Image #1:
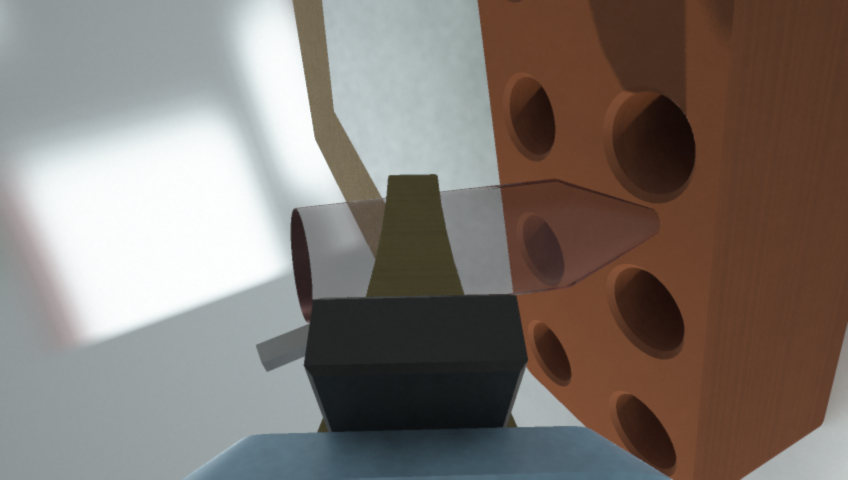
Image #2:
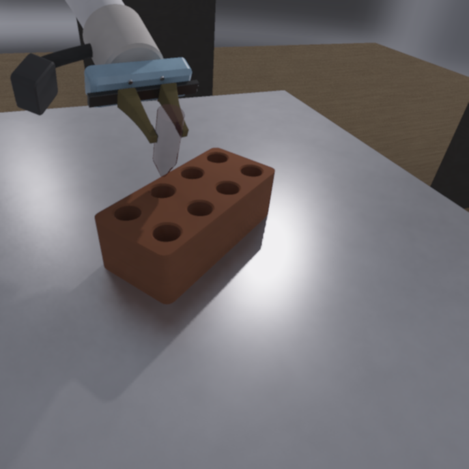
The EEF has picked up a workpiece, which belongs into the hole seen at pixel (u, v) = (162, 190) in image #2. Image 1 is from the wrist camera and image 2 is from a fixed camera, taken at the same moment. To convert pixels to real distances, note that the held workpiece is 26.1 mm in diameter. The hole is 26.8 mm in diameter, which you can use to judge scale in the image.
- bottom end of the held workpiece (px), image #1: (652, 221)
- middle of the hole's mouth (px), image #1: (644, 146)
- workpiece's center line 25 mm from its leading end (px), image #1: (552, 234)
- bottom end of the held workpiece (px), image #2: (162, 174)
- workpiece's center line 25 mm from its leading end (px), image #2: (165, 158)
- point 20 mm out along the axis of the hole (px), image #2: (161, 174)
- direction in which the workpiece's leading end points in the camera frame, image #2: [-0.24, 0.58, 0.78]
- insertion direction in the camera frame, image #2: [-0.07, 0.78, 0.62]
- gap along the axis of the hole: 8.9 mm
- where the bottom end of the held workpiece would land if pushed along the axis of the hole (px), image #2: (163, 181)
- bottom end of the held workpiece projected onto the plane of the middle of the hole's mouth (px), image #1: (680, 210)

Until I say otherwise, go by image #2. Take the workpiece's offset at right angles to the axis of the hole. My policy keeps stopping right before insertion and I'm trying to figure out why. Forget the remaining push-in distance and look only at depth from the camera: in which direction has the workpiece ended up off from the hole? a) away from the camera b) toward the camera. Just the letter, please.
a

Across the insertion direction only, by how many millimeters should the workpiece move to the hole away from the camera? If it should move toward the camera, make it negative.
-18.2 mm

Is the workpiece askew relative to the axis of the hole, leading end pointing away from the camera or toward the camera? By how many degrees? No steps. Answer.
16.1° away

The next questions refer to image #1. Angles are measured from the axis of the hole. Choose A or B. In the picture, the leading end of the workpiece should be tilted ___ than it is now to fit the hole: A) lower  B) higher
B

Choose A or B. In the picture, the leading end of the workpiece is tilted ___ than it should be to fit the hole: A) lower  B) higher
A
